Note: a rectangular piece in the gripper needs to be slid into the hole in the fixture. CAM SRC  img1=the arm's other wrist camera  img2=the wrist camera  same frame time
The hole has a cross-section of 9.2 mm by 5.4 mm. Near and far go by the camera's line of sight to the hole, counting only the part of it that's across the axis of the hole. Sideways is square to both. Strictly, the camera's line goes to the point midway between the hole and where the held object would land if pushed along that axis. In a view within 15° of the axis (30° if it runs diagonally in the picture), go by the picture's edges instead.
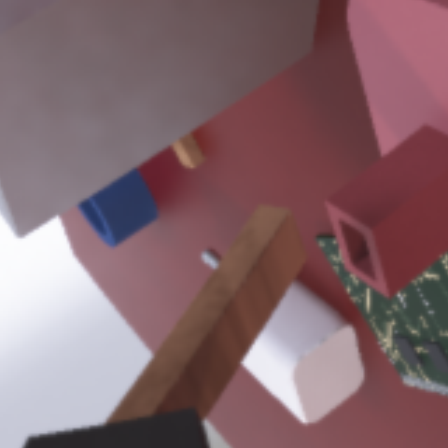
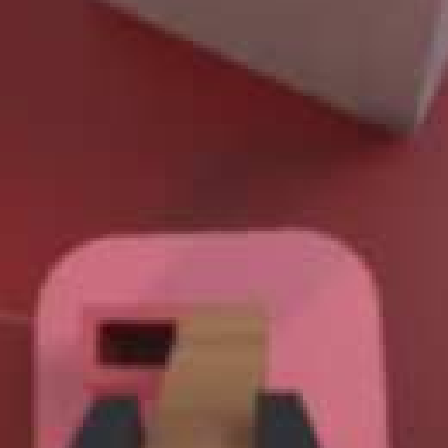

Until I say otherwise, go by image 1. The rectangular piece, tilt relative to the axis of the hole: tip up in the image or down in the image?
Up

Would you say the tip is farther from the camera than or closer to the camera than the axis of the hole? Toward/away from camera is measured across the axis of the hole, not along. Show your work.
Tip at [283, 232], hole at [357, 250]
Gap along the axis ≈ 9.1 mm
Pushed straight in, it lands at [339, 190]
Its miss has a component of 21.9 px closer to the camera
Scale that way ≈ 2.94 px/mm
Offset = 21.9 / 2.94 = 7.4 mm
Answer: Closer

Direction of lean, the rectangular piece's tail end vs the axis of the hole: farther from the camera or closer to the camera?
Closer

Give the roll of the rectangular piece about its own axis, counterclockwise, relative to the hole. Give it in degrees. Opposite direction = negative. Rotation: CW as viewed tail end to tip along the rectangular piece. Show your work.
Across its tip, its midline runs from [266, 229] to [300, 234]
Matched to the hole, that would run from [266, 229] to [300, 234]
So it's rolled about 0°
Answer: 0

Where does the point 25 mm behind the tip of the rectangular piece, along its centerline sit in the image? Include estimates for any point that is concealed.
[178, 389]

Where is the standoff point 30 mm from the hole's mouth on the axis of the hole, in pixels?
[172, 387]

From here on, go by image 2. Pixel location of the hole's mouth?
[137, 343]

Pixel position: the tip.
[226, 326]

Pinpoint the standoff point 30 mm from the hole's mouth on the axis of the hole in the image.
[92, 294]

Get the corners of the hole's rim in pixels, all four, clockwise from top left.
[96, 321], [178, 319], [179, 366], [96, 367]

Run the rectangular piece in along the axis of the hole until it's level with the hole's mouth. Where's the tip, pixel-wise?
[232, 339]

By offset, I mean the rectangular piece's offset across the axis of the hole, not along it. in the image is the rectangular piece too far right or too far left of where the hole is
too far right

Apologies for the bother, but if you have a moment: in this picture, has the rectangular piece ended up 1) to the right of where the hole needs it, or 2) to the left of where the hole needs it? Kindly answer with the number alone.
1
